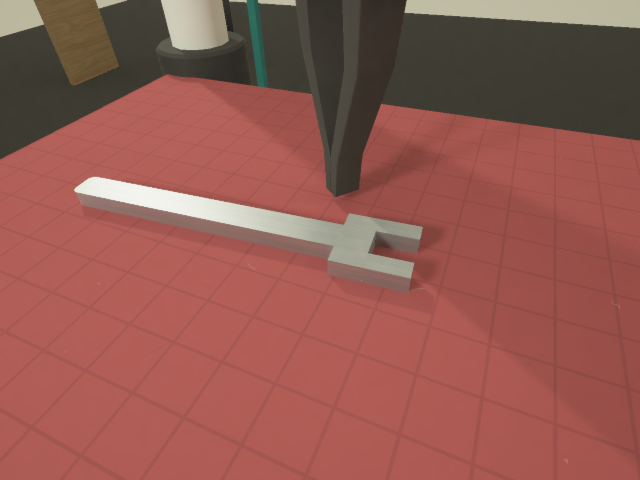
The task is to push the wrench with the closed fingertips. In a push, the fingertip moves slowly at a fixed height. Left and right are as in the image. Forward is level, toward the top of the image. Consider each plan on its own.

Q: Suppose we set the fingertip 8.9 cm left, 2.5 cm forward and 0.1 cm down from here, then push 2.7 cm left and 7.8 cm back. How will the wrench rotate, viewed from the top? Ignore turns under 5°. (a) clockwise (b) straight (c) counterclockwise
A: c

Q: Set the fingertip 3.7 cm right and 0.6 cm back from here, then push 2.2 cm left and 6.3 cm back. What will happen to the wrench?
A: It slides, and turns clockwise by about 20° (seen from above).

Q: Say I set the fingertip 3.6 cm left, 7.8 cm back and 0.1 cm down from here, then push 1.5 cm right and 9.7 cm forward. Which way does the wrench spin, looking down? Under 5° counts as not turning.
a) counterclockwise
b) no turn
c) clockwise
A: a

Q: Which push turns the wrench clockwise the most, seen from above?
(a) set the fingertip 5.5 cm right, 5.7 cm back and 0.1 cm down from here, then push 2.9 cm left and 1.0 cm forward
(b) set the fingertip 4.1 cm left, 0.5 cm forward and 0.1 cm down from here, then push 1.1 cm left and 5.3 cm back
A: (b)

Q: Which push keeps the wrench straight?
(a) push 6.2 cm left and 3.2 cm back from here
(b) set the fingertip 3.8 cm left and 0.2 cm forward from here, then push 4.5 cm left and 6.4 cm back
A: (a)

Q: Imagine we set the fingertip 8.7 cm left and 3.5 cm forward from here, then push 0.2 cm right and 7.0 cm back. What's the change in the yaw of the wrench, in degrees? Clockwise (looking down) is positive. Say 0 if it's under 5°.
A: -20

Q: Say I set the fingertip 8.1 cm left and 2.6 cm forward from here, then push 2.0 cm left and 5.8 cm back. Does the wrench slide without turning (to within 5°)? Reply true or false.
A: false

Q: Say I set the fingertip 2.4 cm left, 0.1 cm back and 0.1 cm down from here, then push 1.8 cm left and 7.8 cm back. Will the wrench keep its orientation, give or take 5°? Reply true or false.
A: false

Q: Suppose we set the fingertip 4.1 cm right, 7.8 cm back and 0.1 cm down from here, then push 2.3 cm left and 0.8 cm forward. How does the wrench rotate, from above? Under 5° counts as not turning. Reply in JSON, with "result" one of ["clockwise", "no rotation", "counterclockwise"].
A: {"result": "no rotation"}

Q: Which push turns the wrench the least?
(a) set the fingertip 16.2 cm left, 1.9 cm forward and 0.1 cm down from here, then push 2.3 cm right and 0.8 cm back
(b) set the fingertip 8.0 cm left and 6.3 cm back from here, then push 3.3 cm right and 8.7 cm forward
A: (a)

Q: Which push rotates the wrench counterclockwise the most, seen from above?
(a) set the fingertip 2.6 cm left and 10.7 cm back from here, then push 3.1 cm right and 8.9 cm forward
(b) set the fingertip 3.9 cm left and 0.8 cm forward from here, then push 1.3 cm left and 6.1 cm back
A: (a)
